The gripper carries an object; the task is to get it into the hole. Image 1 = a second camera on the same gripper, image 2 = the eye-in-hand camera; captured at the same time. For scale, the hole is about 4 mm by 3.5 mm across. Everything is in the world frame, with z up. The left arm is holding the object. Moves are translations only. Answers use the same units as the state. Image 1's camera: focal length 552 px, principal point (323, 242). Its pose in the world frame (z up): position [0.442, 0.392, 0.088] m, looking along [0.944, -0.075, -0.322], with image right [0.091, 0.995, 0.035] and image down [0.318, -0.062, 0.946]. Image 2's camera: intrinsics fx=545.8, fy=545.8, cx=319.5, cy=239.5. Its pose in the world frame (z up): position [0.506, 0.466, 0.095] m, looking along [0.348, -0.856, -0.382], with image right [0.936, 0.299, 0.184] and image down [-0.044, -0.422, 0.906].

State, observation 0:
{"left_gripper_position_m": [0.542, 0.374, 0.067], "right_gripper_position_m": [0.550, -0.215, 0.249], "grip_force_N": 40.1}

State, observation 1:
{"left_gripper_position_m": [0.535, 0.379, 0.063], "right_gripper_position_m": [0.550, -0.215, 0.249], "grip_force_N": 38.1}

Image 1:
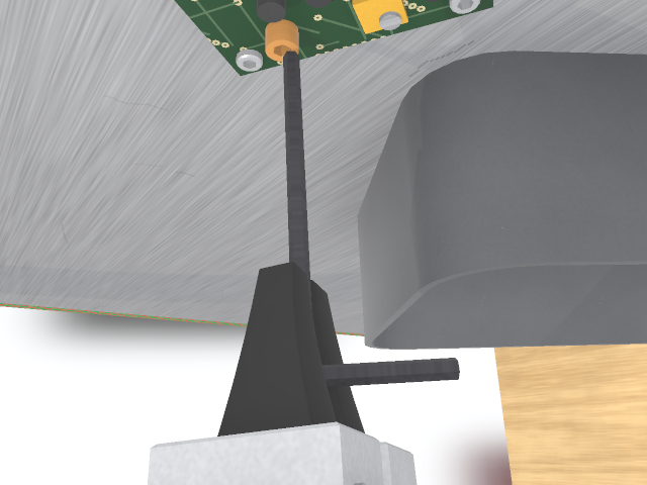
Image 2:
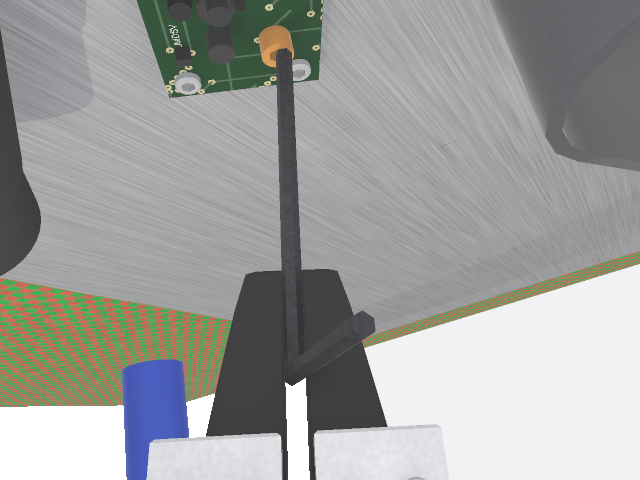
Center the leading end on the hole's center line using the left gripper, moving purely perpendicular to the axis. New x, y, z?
[0.534, 0.377, 0.063]
